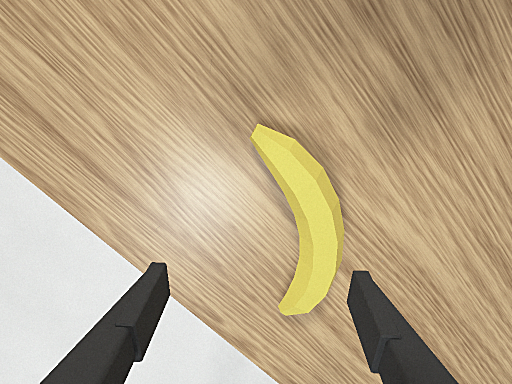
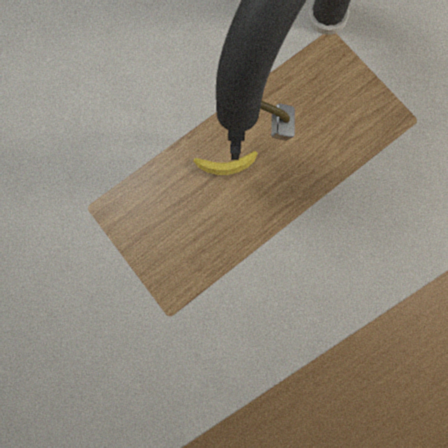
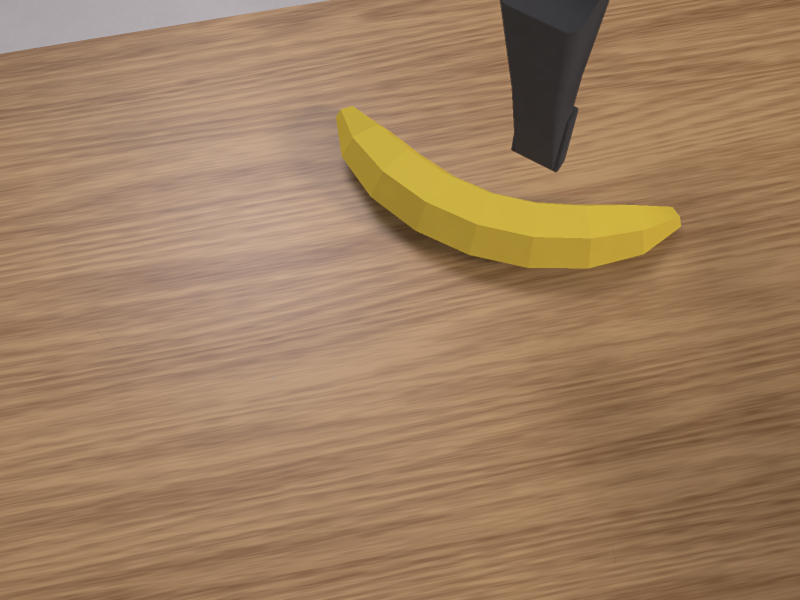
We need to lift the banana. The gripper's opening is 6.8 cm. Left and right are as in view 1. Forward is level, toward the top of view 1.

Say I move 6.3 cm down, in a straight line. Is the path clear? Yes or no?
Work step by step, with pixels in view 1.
Path of the gripper's tip: (258, 282) to (261, 207)
Height above the table: 7.3 cm to 1.0 cm
After 5.0 cm, a finger hits the banana at (332, 232).
Answer: No

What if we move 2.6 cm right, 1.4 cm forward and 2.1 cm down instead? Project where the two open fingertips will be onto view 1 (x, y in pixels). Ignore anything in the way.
(241, 220) and (403, 226)

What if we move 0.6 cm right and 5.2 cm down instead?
(210, 213) and (334, 218)

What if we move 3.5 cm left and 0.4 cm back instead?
(81, 284) and (256, 291)
